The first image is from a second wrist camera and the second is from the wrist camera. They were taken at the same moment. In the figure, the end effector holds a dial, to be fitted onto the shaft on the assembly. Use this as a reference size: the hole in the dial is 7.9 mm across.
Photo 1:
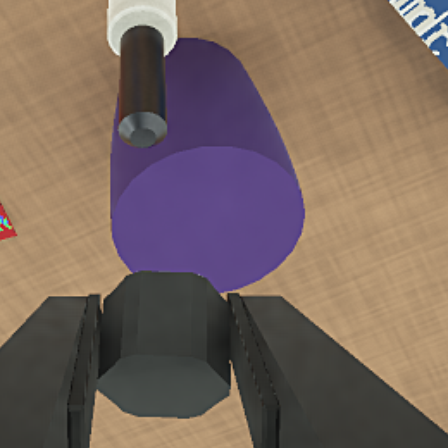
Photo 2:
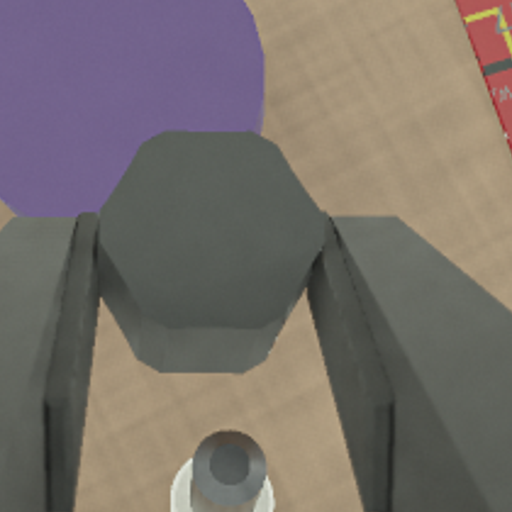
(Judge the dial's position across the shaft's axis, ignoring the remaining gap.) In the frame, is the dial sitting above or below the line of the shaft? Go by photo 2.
Above
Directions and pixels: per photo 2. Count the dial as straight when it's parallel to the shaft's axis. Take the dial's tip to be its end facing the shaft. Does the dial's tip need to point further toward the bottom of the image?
No
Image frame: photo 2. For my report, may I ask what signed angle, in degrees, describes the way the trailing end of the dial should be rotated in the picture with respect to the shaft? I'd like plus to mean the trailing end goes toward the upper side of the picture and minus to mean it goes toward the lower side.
-2°
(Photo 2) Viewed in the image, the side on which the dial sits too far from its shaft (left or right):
Left
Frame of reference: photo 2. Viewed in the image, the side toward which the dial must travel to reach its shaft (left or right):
Right
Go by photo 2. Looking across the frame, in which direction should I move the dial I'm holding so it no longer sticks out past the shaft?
To the right.
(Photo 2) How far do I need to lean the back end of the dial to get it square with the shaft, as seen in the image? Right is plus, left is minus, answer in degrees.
-3°
